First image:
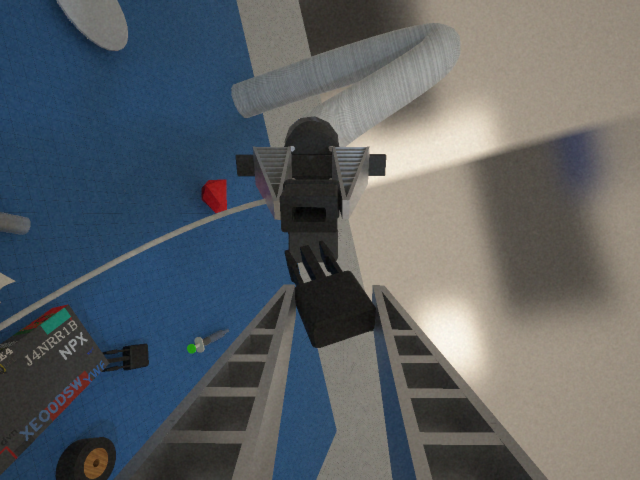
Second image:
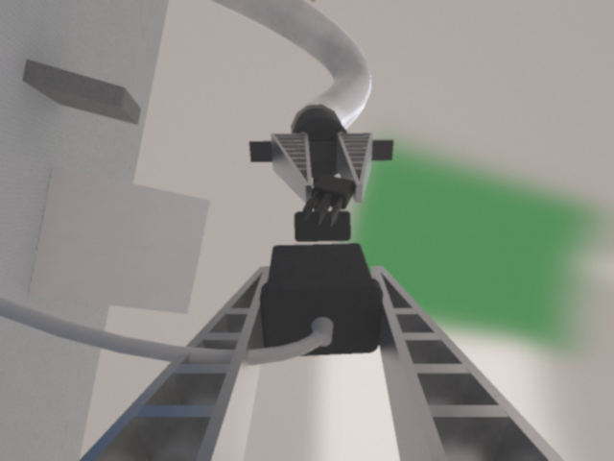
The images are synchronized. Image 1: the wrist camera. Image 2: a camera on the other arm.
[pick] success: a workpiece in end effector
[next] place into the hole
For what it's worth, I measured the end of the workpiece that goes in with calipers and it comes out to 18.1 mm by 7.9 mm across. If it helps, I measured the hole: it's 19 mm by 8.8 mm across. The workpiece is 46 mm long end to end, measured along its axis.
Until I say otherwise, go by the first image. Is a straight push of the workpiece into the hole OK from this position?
Not yet. Tilt the workpiece's rear end 21° left and 3° toward the camera, pivoting on its tip. Roll it 7° clockwise, as seen from its rear end. Move the workpiece 1.6 mm left and 4.5 mm away from the camera. Then guide it straight in.
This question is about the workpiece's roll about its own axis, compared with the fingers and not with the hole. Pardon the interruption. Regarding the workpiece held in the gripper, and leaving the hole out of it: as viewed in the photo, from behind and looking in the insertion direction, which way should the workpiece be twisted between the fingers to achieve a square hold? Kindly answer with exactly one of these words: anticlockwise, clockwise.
clockwise
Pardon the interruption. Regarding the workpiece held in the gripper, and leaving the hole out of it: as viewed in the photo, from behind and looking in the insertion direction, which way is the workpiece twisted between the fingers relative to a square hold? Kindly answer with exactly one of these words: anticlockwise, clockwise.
anticlockwise
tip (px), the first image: (305, 253)
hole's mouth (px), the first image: (308, 214)
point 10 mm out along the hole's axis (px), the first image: (307, 220)
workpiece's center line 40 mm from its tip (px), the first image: (338, 316)
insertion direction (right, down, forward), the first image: [0.00, -0.41, 0.91]
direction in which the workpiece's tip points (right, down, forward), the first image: [-0.34, -0.49, 0.80]
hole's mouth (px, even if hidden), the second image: (317, 269)
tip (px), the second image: (316, 218)
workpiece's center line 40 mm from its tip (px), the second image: (335, 188)
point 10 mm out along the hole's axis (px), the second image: (315, 256)
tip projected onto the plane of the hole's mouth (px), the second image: (323, 278)
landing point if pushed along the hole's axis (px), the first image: (313, 207)
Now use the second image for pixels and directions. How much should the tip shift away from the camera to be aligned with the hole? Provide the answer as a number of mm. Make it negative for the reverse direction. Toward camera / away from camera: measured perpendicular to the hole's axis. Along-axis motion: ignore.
-4.3
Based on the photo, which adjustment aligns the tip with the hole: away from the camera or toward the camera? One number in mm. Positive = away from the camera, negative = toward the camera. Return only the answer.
-4.3
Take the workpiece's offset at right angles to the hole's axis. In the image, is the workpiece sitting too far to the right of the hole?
Yes
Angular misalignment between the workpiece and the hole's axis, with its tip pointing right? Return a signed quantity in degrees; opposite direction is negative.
-20
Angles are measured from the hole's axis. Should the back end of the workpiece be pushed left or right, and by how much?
Left, 20°
